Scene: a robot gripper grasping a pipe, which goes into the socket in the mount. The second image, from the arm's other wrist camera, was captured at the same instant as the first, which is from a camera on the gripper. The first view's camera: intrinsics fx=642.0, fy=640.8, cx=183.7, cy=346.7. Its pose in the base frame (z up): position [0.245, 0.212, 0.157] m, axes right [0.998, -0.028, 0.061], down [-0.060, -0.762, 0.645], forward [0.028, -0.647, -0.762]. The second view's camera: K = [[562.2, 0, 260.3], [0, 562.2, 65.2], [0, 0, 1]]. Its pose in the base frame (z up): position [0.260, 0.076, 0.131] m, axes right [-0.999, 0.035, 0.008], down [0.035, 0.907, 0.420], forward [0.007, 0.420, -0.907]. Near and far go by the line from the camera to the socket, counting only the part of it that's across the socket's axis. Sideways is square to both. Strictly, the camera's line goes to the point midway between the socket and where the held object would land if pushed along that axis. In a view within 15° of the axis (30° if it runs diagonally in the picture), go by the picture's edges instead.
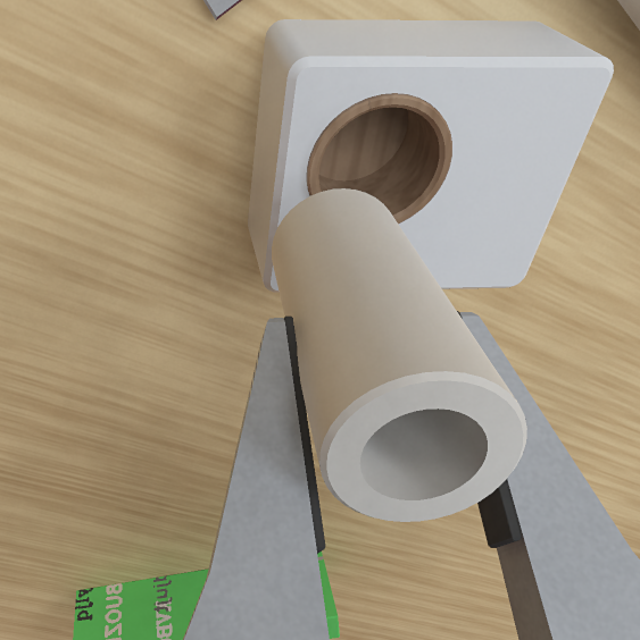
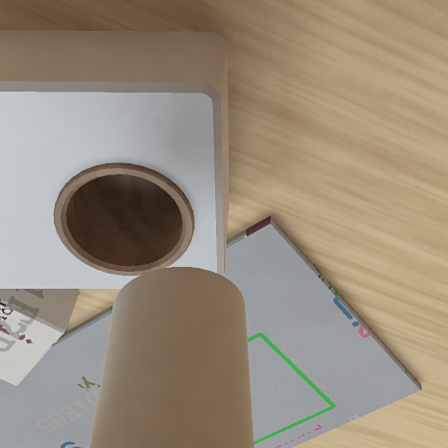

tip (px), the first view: [334, 249]
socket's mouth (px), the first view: [380, 169]
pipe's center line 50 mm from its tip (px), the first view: [418, 445]
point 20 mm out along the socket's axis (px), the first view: [413, 217]
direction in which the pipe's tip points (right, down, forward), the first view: [0.01, -0.56, 0.83]
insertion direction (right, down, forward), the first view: [-0.06, -0.64, 0.76]
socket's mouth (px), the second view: [123, 224]
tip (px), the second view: [179, 310]
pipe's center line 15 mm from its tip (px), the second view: [175, 403]
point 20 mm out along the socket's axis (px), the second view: [99, 301]
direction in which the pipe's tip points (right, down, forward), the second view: [-0.08, -0.52, 0.85]
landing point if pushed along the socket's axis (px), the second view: [194, 212]
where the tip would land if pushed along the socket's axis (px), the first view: [305, 184]

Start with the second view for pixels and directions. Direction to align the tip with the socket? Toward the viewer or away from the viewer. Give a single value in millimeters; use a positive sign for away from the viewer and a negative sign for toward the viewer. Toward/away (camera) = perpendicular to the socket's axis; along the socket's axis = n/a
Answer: +6.7

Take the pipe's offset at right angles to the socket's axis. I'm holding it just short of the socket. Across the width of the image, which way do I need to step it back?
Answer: To the left.

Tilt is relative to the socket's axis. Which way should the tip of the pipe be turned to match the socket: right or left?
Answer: Right

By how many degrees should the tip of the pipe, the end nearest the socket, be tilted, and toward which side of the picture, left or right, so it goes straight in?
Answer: 6° to the right

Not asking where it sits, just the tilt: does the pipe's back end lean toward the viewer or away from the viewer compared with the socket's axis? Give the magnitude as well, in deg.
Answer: away, 5 degrees

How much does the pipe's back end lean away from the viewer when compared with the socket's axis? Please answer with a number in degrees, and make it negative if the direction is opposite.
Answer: +5
